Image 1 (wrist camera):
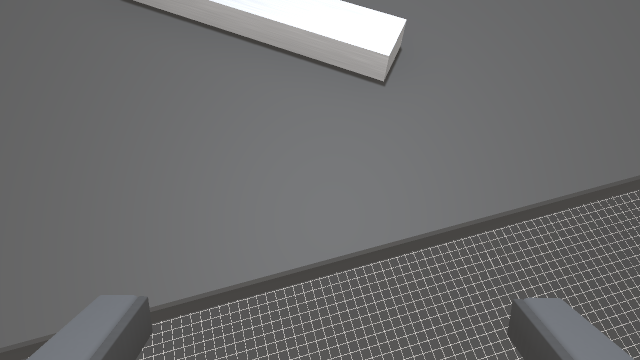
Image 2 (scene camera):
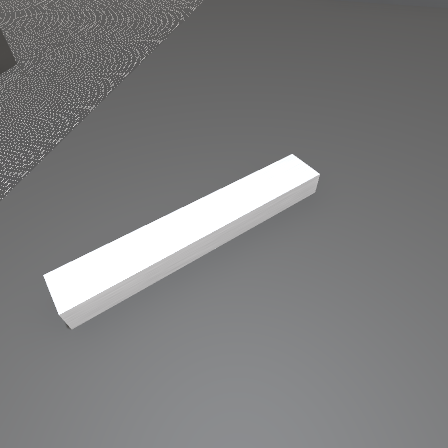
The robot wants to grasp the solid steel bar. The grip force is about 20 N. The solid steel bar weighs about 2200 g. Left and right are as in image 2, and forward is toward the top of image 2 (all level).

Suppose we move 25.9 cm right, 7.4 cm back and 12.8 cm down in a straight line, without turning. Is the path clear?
No
